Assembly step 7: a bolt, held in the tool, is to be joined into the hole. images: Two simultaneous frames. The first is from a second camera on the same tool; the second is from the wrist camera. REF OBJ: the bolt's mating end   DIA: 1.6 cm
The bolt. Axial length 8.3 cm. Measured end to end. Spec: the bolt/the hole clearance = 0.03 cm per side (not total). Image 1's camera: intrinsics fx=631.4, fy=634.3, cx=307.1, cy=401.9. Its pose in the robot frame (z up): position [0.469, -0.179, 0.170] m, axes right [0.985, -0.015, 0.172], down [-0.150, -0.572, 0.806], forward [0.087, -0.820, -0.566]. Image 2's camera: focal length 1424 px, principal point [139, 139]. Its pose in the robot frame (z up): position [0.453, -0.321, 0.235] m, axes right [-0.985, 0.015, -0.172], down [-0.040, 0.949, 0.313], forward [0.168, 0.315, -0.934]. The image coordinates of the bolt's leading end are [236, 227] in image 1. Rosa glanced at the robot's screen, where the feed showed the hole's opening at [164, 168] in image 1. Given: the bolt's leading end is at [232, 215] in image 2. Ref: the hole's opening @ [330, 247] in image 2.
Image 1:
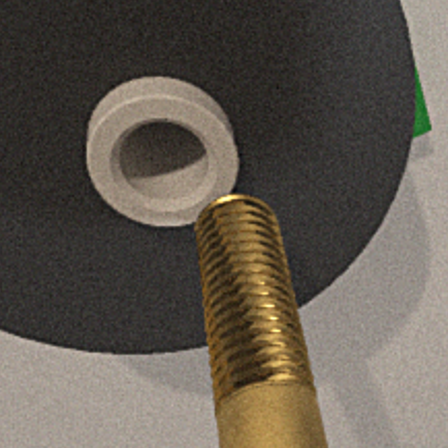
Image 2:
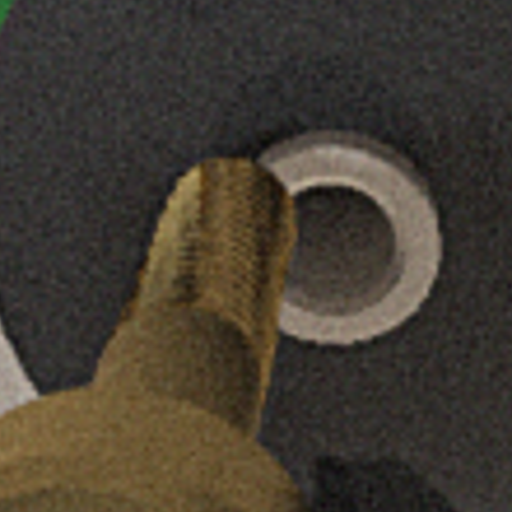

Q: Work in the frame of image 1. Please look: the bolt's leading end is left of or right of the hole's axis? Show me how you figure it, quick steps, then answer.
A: Tip at [236, 227], hole at [164, 168]
Gap along the axis ≈ 9.7 mm
Pushed straight in, it lands at [231, 194]
Its miss has a component of 62.9 px right
Scale that way ≈ 5.27 px/mm
Offset = 62.9 / 5.27 = 11.9 mm
Final answer: Right
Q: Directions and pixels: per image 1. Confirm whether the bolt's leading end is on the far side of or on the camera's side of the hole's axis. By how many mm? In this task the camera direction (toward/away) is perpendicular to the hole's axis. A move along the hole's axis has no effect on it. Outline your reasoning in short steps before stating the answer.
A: Image 1: tip at [236, 227], hole at [164, 168]
Image 2: tip at [232, 215], hole at [330, 247]
Let g be the gap along the axis, d the offset away from image 1's camera, and s the offset to the right in image 1
s ≈ 11.9 mm
In image 1 it looks 10.4 mm out along the axis: 0.56 g + 0.83 d - 0.07 s = 10.4
In image 2 it looks -2.3 mm out along the axis: 0.39 g - 0.92 d + 0.03 s = -2.3
Solving: g = 9.7 mm, d = 7.0 mm
Final answer: Far side, 7.0 mm
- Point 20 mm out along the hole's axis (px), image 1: [170, 239]
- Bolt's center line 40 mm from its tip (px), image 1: [265, 397]
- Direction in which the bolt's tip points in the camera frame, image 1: [-0.17, -0.81, 0.57]
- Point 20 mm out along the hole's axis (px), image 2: [322, 313]
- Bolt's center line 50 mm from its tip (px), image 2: [170, 419]
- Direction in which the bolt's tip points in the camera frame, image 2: [0.17, -0.31, 0.93]
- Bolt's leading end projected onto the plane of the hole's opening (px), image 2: [241, 187]
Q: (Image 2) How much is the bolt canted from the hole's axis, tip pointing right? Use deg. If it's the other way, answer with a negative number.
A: 0
